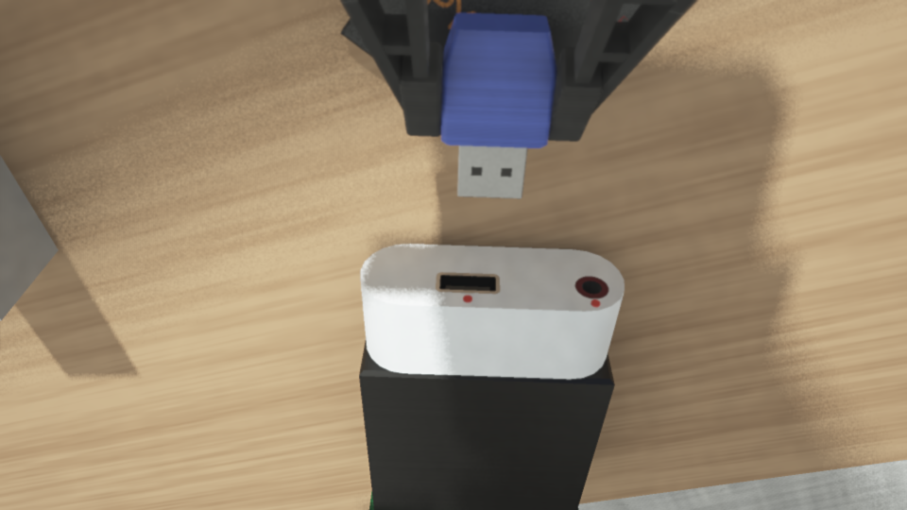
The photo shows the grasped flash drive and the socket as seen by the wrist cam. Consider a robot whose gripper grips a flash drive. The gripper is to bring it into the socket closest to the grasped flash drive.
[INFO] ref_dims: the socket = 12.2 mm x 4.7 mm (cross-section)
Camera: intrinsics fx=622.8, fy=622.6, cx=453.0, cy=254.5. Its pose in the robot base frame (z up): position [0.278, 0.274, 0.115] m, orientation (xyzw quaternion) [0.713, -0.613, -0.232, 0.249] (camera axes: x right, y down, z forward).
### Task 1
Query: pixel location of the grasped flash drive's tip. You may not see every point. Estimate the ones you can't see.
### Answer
x=489, y=191
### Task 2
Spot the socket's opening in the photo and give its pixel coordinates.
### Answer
x=467, y=283
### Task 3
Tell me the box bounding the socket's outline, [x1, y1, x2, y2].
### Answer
[439, 274, 496, 291]
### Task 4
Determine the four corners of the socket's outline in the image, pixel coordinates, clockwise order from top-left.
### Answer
x=440, y=274, x=495, y=276, x=496, y=291, x=439, y=289
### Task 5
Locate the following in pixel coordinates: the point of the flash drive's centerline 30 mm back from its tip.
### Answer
x=501, y=31
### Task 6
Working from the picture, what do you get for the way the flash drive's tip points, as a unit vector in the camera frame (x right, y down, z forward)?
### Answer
[-0.02, 0.77, 0.64]
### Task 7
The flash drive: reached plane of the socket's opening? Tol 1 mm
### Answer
No
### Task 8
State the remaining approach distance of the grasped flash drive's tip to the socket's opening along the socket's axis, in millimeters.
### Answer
26.2 mm
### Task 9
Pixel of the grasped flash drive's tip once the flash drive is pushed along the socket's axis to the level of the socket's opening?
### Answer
x=481, y=293
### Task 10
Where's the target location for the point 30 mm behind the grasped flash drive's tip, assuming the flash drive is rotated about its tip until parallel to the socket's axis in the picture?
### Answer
x=501, y=31
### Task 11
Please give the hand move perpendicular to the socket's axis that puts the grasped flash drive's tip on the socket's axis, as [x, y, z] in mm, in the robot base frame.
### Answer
[-0.4, 3.0, -3.1]
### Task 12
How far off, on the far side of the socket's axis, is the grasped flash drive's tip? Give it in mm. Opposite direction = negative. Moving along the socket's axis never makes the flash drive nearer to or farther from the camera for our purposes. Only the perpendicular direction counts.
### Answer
-3.0
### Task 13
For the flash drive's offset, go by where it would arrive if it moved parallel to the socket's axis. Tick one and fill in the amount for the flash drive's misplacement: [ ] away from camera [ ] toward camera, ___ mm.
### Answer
Toward camera, 3.0 mm
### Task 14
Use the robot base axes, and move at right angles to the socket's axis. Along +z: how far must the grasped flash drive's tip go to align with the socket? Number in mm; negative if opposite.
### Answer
-3.1
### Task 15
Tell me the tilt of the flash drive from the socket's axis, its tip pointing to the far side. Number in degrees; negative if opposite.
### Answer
0
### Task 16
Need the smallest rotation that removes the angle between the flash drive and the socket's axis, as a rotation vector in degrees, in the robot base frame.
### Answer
[0, 0, 0]
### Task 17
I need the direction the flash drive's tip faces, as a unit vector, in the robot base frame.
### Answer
[-0.99, -0.12, 0.00]
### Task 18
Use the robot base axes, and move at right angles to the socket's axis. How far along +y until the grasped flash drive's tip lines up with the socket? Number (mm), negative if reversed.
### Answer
3.0
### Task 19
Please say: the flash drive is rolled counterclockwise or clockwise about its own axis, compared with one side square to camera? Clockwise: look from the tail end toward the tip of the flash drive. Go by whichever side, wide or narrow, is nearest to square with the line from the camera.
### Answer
Counterclockwise
